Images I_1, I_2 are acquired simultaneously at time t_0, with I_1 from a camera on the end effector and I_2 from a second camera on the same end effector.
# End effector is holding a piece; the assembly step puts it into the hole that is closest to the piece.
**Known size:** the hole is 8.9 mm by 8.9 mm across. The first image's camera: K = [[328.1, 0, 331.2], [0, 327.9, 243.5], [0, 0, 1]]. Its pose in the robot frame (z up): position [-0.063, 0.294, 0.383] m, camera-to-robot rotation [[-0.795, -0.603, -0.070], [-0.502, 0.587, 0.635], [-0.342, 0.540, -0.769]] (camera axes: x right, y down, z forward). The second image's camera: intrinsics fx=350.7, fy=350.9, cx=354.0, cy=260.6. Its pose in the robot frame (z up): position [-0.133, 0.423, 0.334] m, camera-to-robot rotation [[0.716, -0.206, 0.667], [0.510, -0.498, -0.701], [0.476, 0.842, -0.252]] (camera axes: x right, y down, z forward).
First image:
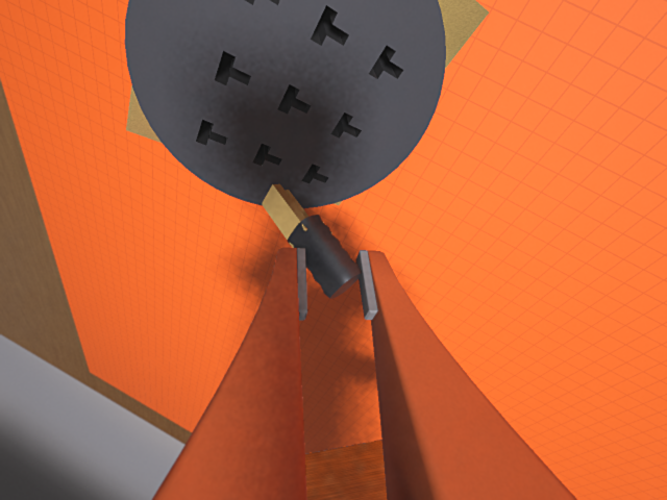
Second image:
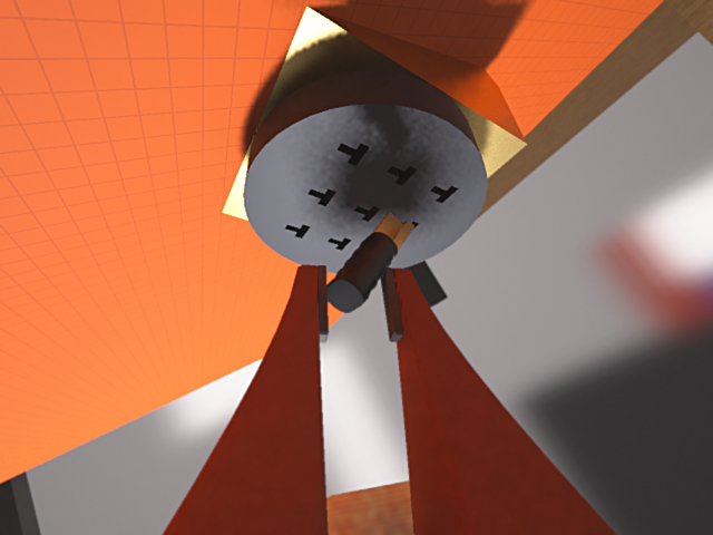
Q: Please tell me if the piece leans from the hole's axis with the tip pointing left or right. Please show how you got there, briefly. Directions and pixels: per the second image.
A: Tip at (397, 223)
30 mm back along its center line: (354, 281)
If it were straight, that would be at (410, 308)
The difference has a component of 48.3 px left
At about 3.77 px/mm, that's 48.3 / 3.77 = 12.8 mm
Its back end leans asin(12.8 / 30) = 25° that way, so its tip points right
Answer: Right

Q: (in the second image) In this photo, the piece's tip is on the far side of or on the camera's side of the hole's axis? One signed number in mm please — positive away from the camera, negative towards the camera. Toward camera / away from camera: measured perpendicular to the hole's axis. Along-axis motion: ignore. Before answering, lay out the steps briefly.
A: The second image: tip at (397, 223), hole at (399, 173)
The first image: tip at (277, 193), hole at (268, 157)
Let g be the gap along the axis, d the offset away from the second image's camera, and s the offset to the right in the second image
s ≈ -3.3 mm
In the second image it looks 15.0 mm out along the axis: 0.69 g + 0.73 d + 0.01 s = 15.0
In the first image it looks 10.5 mm out along the axis: 0.59 g - 0.75 d + 0.31 s = 10.5
Solving: g = 20.8 mm, d = 1.0 mm
Answer: 1.0

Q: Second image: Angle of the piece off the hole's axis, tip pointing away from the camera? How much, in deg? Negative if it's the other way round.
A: 23
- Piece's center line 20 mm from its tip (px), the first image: (313, 241)
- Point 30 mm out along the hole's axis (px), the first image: (267, 218)
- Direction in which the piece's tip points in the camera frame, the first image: [-0.58, -0.76, 0.30]
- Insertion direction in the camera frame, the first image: [-0.11, -0.77, 0.63]
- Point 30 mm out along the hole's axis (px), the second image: (411, 242)
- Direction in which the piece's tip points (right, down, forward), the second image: [0.45, -0.57, 0.69]
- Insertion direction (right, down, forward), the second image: [-0.05, -0.83, 0.55]
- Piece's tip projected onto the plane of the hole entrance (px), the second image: (390, 177)
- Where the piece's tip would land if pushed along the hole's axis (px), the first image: (276, 153)

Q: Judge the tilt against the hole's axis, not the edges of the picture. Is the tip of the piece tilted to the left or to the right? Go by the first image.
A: The tip is tilted to the left.
